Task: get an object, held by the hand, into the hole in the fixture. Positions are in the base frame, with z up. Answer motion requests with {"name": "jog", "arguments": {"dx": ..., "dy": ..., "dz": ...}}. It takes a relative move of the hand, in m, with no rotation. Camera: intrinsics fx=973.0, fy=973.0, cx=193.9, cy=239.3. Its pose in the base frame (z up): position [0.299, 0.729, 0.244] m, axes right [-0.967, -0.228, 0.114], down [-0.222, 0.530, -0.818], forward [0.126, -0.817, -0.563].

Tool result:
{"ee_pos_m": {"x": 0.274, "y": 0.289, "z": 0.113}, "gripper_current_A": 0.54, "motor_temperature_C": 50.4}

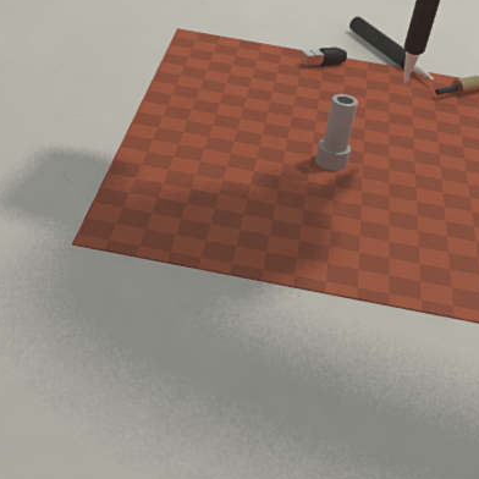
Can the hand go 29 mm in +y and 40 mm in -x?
{"name": "jog", "arguments": {"dx": -0.040, "dy": 0.029, "dz": 0.000}}
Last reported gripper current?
0.54 A
